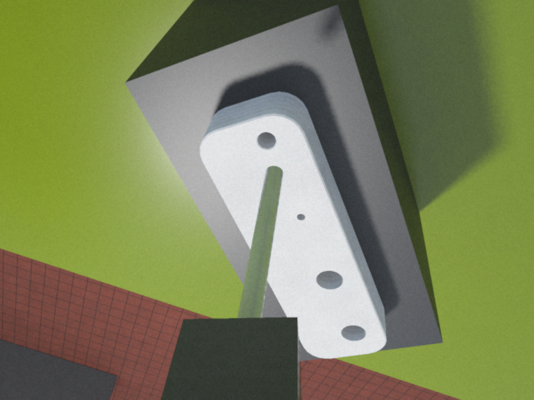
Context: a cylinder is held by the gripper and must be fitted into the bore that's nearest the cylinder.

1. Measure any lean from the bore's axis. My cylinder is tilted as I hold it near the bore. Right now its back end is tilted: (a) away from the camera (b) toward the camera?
a

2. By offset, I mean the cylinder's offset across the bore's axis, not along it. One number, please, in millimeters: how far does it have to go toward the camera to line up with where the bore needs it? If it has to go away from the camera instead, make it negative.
-4.6 mm

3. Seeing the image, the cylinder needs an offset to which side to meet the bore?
The left

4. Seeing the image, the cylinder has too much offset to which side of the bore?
The right

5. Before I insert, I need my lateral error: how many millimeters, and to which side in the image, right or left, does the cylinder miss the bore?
4.2 mm, right
